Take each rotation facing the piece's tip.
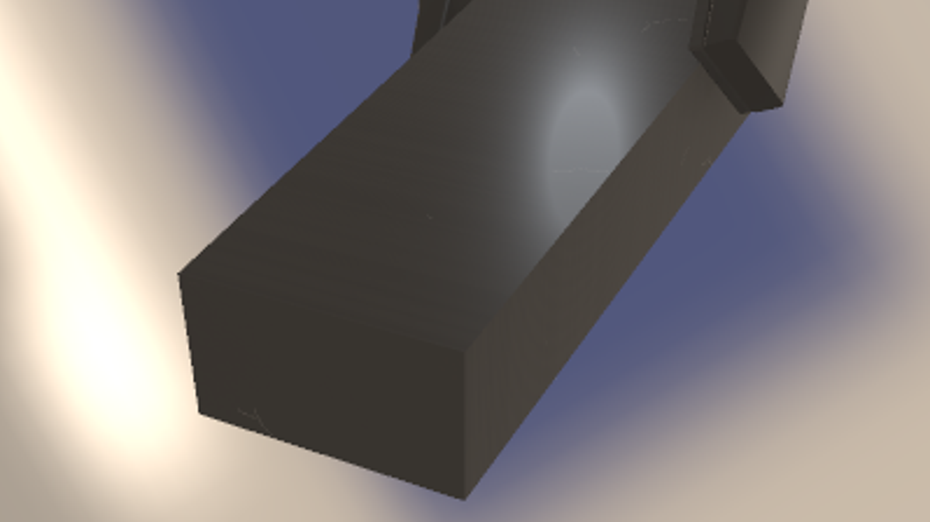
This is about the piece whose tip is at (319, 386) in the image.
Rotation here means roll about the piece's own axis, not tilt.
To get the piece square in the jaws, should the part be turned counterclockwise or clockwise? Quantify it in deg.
Counterclockwise, 24°
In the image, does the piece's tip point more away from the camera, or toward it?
Toward
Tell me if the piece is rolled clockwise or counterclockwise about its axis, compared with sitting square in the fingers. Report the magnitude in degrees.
Clockwise, 24°
